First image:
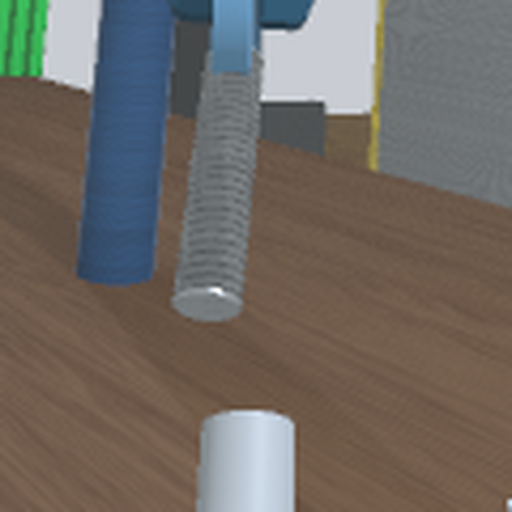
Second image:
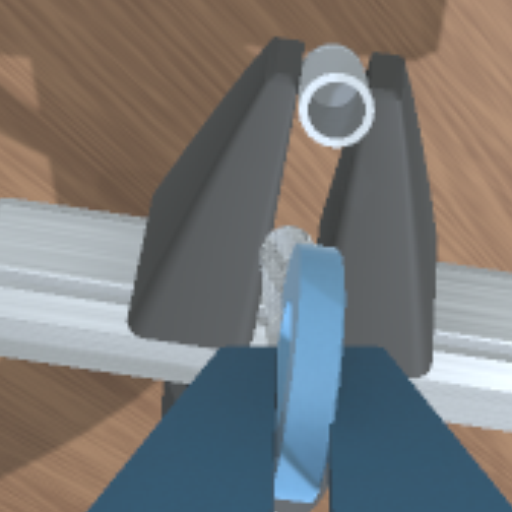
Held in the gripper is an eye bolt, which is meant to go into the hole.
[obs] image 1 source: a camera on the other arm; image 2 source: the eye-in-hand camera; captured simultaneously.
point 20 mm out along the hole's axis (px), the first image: (254, 258)
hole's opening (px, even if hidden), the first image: (248, 425)
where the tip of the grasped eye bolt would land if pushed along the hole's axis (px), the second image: (288, 238)
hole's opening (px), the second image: (336, 110)
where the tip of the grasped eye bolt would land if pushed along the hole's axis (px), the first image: (203, 365)
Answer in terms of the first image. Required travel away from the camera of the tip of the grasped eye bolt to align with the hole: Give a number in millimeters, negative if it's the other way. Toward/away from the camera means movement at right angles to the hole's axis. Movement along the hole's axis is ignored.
19.8
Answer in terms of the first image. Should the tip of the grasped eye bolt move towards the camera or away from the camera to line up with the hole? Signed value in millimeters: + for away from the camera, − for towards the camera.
19.8
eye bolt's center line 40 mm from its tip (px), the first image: (240, 11)
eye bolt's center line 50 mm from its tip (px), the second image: (307, 405)
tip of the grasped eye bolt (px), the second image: (288, 251)
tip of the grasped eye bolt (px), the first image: (206, 307)
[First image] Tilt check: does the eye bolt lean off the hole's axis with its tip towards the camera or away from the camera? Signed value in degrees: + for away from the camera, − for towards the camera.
-1
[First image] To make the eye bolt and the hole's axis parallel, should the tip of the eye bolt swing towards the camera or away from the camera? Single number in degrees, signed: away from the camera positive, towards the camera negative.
1
